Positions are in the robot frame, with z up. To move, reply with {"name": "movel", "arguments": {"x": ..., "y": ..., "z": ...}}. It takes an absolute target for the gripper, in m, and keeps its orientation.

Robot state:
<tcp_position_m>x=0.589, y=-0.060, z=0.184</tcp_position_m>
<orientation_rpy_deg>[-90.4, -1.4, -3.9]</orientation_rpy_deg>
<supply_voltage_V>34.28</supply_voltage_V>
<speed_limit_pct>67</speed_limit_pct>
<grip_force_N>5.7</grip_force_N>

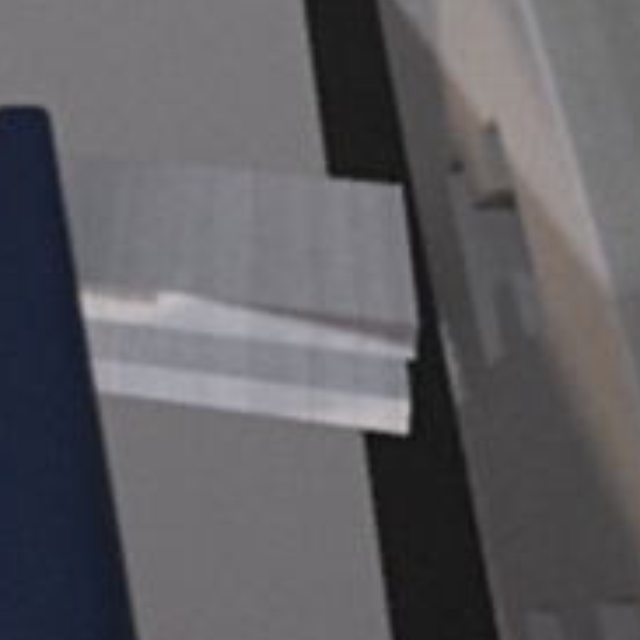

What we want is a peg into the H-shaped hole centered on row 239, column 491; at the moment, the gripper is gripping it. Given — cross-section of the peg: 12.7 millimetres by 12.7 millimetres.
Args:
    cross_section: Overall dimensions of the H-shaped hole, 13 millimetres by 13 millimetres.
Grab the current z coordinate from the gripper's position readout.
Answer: 0.184 m
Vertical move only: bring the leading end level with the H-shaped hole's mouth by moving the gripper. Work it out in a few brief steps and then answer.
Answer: Now at x=0.589, y=-0.060, z=0.184
Move by x=0.000, y=0.000, z=-0.002
x: 0.589 + 0.000 = 0.589
y: -0.060 + 0.000 = -0.060
z: 0.184 - 0.002 = 0.182
Answer: {"name": "movel", "arguments": {"x": 0.589, "y": -0.060, "z": 0.182}}
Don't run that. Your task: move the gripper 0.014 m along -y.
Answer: {"name": "movel", "arguments": {"x": 0.589, "y": -0.074, "z": 0.184}}
